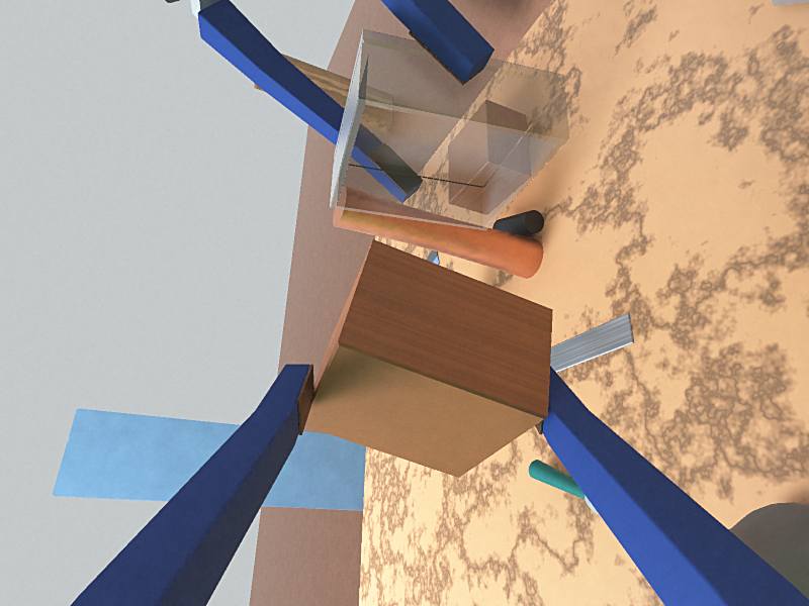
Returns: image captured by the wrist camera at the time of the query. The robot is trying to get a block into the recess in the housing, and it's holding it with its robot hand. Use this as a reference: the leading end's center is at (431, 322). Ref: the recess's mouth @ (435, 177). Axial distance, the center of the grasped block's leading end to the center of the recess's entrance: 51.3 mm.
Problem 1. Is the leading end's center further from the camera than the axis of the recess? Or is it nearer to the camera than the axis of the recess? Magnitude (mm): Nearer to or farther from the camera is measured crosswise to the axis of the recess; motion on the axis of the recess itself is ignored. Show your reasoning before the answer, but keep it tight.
Leading end at (431, 322), recess at (435, 177)
Gap along the axis ≈ 51.3 mm
Pushed straight in, it lands at (432, 185)
Its miss has a component of 7.3 px further from the camera
Scale that way ≈ 1.52 px/mm
Offset = 7.3 / 1.52 = 4.8 mm
Answer: 4.8 mm further
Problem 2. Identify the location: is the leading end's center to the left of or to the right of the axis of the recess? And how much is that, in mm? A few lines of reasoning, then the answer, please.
Leading end at (431, 322), recess at (435, 177)
Gap along the axis ≈ 51.3 mm
Pushed straight in, it lands at (432, 185)
Its miss has a component of 2.3 px to the left
Scale that way ≈ 2.83 px/mm
Offset = 2.3 / 2.83 = 0.8 mm
Answer: 0.8 mm left
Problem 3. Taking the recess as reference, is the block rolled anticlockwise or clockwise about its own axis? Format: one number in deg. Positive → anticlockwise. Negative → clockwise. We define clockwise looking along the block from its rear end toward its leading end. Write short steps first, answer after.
Across its leading end, its midline runs from (352, 293) to (506, 350)
Matched to the recess, that would run from (351, 294) to (507, 349)
So it's rolled about 2° clockwise
Answer: -2
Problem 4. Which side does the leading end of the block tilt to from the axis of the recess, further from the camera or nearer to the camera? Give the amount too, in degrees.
19 degrees further
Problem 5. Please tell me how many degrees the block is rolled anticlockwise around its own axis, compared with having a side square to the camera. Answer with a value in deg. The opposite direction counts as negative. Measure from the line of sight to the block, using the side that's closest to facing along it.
-14
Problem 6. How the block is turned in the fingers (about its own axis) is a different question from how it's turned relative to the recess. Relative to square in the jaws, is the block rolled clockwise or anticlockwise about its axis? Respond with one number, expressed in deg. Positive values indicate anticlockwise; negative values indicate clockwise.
-18
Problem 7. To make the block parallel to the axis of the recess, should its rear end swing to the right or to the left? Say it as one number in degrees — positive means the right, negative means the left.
10
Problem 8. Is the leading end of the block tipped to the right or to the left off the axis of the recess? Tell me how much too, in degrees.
10 degrees right
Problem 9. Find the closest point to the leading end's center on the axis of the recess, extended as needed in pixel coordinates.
(433, 318)
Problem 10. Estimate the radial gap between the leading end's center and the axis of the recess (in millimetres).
4.9
